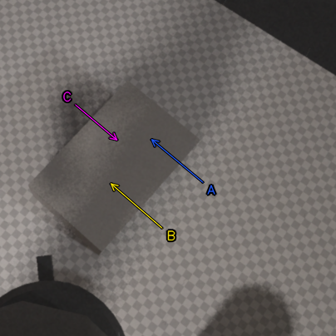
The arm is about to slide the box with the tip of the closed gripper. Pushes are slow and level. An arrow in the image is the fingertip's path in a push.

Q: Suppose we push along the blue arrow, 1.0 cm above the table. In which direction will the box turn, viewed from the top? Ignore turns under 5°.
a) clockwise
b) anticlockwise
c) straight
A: b
